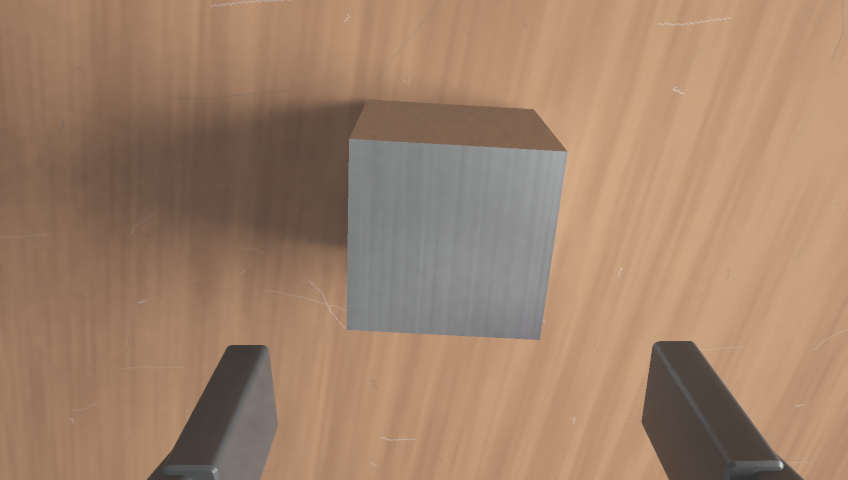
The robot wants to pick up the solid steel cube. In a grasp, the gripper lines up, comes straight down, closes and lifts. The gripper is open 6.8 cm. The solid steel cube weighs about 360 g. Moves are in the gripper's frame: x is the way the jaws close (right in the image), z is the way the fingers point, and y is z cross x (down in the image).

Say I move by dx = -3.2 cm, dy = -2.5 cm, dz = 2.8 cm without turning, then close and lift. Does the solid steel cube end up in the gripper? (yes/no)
no
